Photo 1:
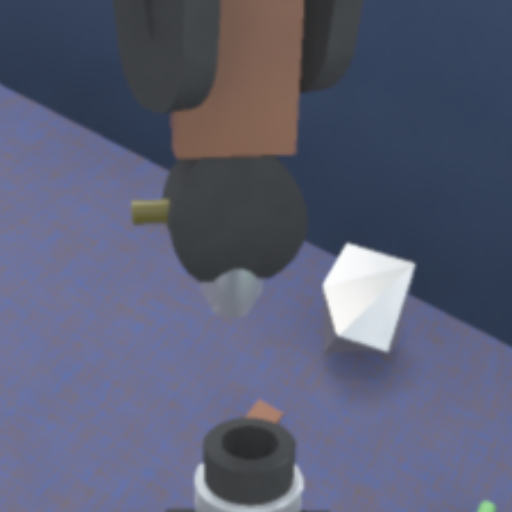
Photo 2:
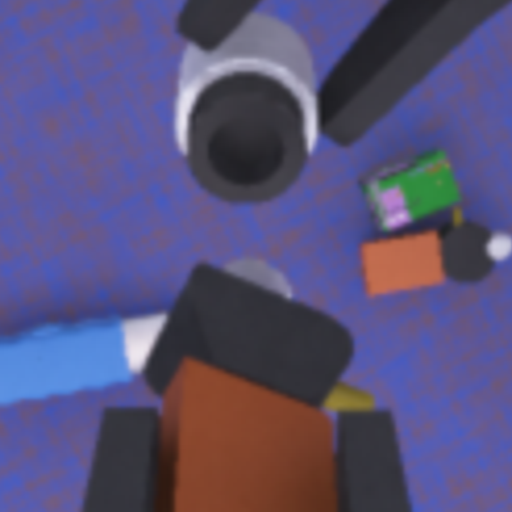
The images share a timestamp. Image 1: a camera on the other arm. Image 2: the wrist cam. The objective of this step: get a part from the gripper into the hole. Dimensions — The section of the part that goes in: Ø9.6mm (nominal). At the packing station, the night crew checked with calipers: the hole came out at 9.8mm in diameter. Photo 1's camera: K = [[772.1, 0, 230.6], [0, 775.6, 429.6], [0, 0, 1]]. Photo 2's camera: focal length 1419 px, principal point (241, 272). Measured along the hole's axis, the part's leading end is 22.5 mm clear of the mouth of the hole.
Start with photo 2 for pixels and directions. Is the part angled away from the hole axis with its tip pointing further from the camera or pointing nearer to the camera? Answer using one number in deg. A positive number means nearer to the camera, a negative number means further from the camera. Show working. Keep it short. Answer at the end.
If it were straight, the part would be seen about 32° from end-on
It's seen about 32° from end-on
Its rear end leans 32 - 32 = 0°
=> 0

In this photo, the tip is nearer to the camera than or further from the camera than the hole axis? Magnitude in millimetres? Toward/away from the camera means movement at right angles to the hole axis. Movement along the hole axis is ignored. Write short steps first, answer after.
Photo 2: tip at (248, 280), hole at (246, 151)
Photo 1: tip at (231, 309), hole at (249, 442)
Let g be the gap along the axis, d the offset away from photo 2's camera, and s the offset to the right in photo 2
s ≈ 0.5 mm
In photo 2 it looks 14.7 mm out along the axis: 0.45 g + 0.89 d = 14.7
In photo 1 it looks 20.5 mm out along the axis: 0.81 g + 0.46 d - 0.35 s = 20.5
Solving: g = 22.6 mm, d = 5.1 mm
=> Further, 5.1 mm
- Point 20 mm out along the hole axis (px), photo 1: (252, 335)
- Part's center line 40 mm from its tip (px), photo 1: (234, 19)
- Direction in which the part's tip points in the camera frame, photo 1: [-0.01, 0.82, 0.57]
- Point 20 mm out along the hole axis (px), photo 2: (244, 230)
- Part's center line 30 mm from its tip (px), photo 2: (247, 443)
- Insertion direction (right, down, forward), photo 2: [0.01, -0.53, 0.85]
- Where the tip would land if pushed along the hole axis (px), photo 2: (249, 187)
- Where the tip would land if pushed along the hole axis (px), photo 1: (230, 429)

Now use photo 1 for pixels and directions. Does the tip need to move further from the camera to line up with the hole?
No

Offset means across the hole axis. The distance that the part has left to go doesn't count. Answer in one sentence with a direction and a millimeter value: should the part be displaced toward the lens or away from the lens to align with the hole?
It should be displaced 3.8 mm toward the lens.

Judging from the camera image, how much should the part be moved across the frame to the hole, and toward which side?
3.4 mm toward the right
